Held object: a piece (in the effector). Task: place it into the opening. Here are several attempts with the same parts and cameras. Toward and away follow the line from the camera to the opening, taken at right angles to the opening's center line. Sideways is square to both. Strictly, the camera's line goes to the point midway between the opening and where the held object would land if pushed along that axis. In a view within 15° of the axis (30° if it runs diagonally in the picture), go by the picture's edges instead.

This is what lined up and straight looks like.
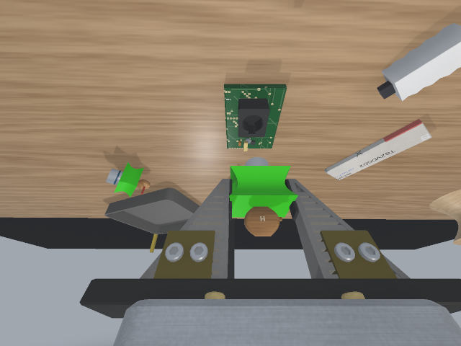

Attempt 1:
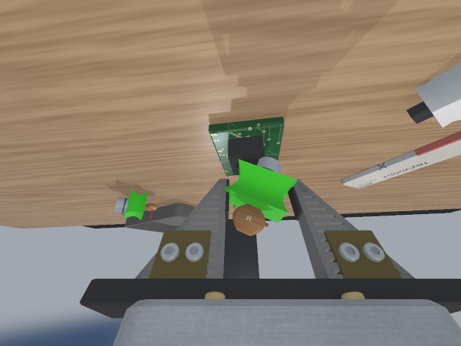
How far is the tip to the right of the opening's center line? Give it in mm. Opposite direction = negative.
13
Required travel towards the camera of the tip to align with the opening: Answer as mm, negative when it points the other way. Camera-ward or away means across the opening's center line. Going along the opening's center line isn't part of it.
-4
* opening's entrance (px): (247, 165)
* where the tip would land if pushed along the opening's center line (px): (269, 159)
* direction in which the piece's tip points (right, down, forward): [0.40, -0.83, 0.39]
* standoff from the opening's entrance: 3 mm

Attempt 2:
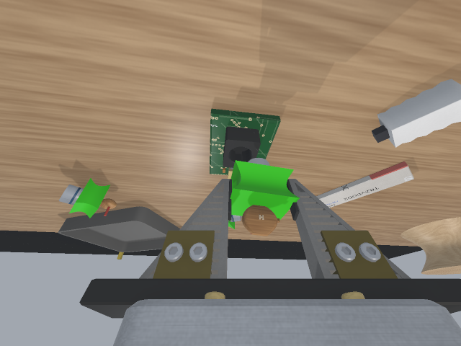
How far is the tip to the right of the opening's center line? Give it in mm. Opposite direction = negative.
10
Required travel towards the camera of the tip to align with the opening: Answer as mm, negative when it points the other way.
0
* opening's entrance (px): (240, 155)
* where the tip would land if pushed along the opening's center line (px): (256, 154)
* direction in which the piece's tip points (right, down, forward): [0.06, -0.77, 0.63]
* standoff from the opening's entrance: 8 mm

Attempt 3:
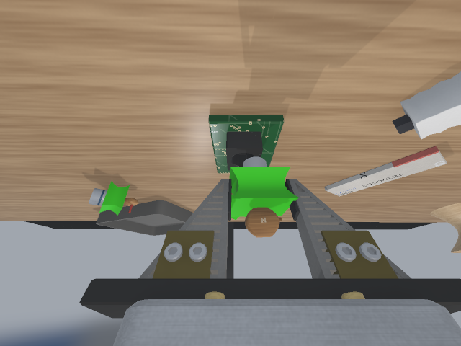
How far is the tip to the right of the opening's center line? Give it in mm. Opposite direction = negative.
6
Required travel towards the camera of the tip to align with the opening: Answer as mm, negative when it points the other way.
-3
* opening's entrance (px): (243, 160)
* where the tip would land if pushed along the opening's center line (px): (253, 157)
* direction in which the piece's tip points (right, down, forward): [-0.05, -0.85, 0.53]
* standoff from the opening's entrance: 4 mm

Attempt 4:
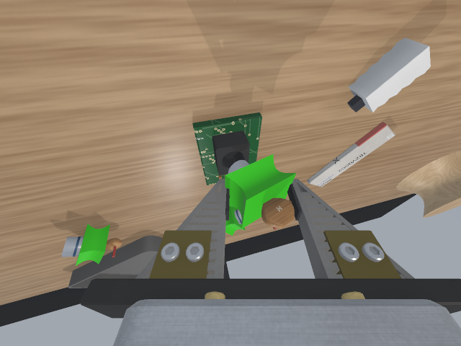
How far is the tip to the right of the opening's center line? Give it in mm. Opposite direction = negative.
1
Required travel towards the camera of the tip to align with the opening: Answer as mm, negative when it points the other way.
-3
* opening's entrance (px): (233, 160)
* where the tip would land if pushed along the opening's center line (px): (233, 157)
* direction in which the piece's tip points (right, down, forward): [-0.55, -0.61, 0.57]
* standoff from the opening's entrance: 9 mm

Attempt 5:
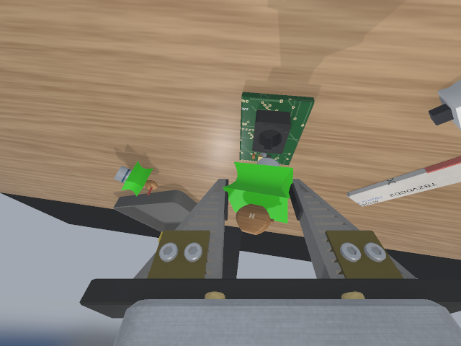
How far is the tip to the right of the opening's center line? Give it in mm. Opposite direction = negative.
0
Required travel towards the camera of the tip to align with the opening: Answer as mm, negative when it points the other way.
4
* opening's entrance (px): (269, 139)
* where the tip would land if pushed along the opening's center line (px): (269, 144)
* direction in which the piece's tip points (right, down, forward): [0.33, -0.76, 0.56]
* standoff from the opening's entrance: 17 mm

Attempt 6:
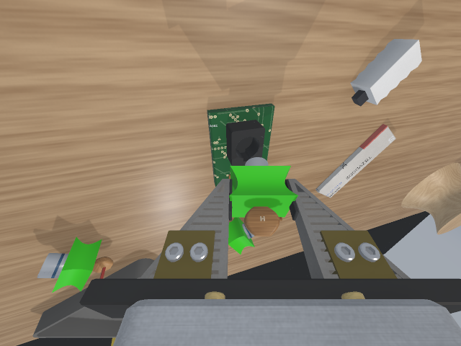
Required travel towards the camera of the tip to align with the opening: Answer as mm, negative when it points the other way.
5
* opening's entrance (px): (247, 148)
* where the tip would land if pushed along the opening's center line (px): (250, 155)
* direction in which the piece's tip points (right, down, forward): [0.00, -0.81, 0.59]
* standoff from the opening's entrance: 10 mm

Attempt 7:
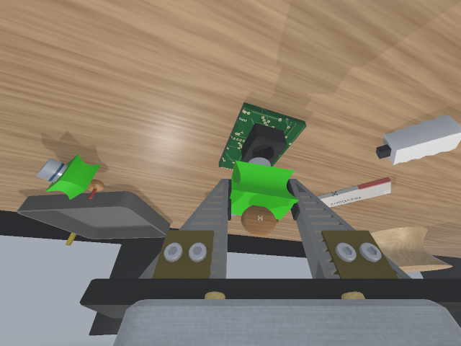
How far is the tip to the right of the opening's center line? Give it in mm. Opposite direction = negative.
-3
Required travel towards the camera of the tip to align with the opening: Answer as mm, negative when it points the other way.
-3
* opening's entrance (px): (263, 153)
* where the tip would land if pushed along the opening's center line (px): (257, 151)
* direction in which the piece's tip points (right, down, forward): [0.09, -0.79, 0.60]
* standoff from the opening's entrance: 10 mm
